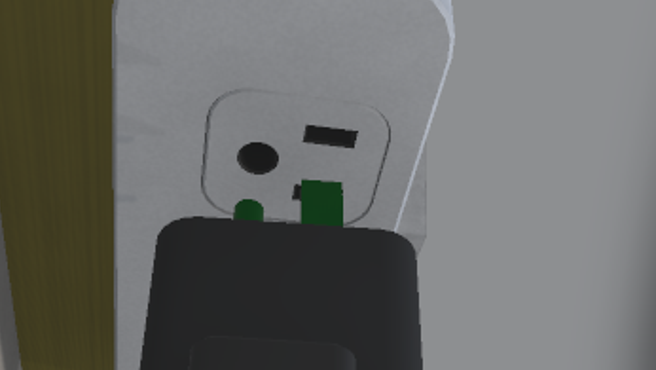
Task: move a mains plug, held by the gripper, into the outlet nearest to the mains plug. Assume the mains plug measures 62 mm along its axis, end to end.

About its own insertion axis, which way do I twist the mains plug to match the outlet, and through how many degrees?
Clockwise, through 4 degrees.

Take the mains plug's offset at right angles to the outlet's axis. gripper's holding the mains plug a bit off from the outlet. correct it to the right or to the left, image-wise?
to the right

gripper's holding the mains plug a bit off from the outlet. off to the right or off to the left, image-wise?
to the left
